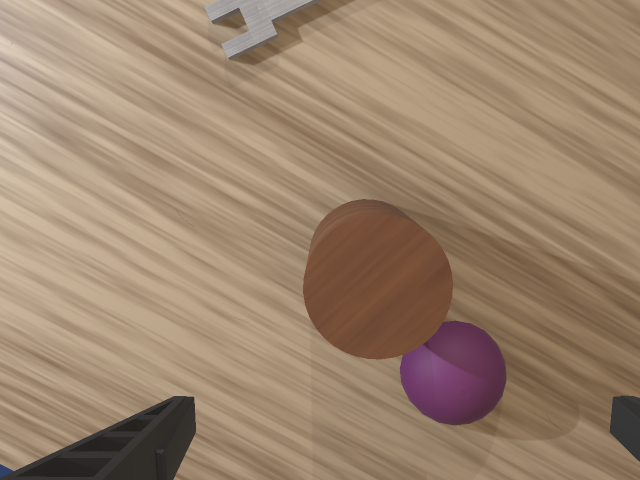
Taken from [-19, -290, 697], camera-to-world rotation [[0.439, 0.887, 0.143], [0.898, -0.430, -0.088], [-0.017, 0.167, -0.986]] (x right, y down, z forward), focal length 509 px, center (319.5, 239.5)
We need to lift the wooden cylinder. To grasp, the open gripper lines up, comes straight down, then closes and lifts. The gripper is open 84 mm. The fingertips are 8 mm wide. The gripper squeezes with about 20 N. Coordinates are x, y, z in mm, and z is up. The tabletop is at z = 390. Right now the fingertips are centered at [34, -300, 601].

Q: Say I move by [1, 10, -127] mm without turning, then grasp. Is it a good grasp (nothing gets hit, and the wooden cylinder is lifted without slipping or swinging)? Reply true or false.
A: false
